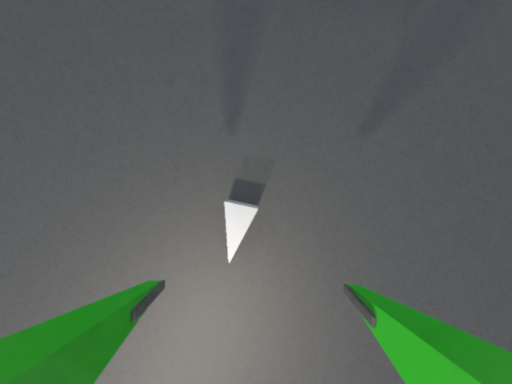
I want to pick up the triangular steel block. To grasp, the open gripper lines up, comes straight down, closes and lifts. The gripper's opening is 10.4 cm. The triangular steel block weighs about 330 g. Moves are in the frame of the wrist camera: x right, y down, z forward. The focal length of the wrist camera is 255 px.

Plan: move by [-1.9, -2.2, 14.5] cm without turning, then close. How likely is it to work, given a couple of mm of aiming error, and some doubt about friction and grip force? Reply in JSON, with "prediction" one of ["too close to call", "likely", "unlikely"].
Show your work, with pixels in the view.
Open fingertips: [193, 219] and [283, 221]
Their height above the table: 1.1 cm
Way in: clear.
The fingers overlap it by 2.7 cm from their tips.
Width at the pads: 2.5 cm
Once gripped, the pads press on it about 15° from head-on.
Weight: about 330 g
Center of mass: [238, 221], 0.1 cm horizontally from the middle of where it's gripped
The pads can hold that.
Answer: {"prediction": "likely"}
